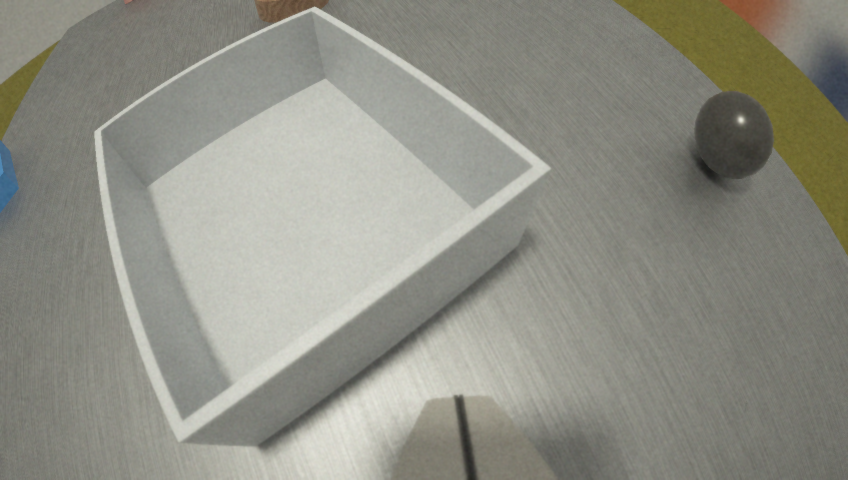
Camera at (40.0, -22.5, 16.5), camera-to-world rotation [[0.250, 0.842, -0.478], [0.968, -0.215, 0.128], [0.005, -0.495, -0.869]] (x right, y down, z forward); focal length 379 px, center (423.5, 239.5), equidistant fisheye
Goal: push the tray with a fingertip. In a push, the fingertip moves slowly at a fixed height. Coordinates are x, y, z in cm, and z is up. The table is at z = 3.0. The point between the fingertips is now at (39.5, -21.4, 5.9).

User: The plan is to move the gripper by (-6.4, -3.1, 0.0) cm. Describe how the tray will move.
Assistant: It slides along with almost no turn.
